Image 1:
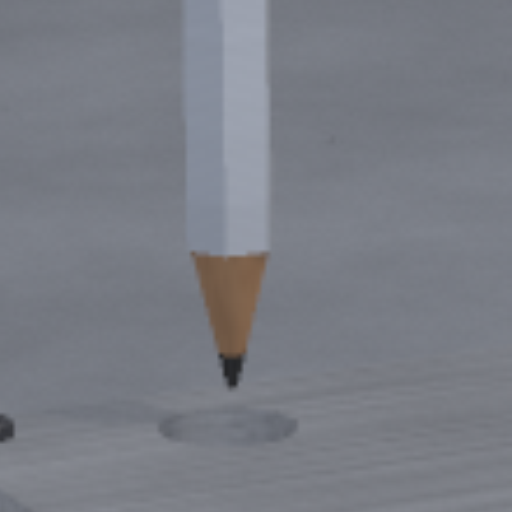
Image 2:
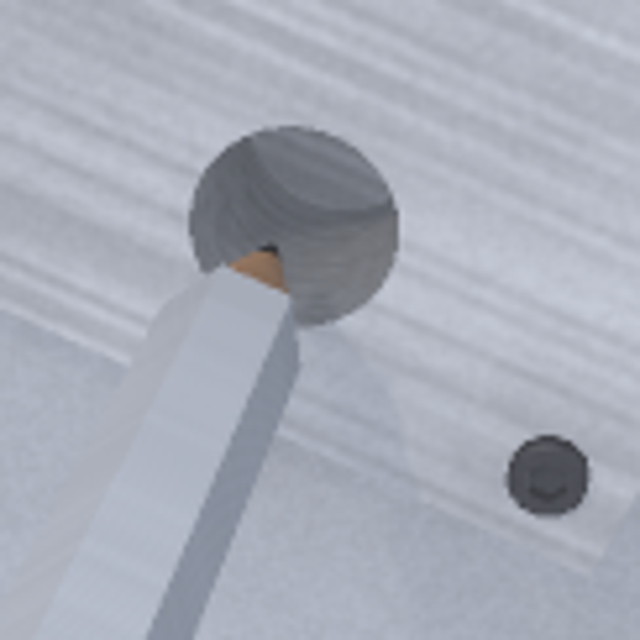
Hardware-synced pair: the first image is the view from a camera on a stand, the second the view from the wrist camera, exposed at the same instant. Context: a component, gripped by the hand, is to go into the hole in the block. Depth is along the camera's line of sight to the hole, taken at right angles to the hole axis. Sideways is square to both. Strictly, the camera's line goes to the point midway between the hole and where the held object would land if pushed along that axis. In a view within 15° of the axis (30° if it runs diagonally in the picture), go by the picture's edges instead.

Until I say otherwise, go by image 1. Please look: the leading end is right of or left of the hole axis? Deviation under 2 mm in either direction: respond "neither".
neither
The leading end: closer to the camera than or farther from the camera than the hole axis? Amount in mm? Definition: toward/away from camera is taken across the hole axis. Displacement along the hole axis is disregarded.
0.6 mm farther
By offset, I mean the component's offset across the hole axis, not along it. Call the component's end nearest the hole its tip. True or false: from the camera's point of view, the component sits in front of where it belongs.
False
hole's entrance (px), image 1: (228, 427)
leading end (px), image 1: (232, 386)
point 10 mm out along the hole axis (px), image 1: (226, 323)
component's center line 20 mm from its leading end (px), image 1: (228, 176)
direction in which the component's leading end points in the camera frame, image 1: [0.01, 0.95, 0.31]
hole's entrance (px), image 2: (293, 228)
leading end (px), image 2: (271, 251)
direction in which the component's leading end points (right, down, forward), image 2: [0.24, -0.45, 0.86]
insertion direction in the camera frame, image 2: [0.24, -0.45, 0.86]
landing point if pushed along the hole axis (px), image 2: (281, 229)
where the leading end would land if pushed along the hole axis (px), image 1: (232, 425)
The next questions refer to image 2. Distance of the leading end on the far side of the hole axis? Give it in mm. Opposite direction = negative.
0.4
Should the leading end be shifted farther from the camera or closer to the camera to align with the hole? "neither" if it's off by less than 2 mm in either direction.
neither
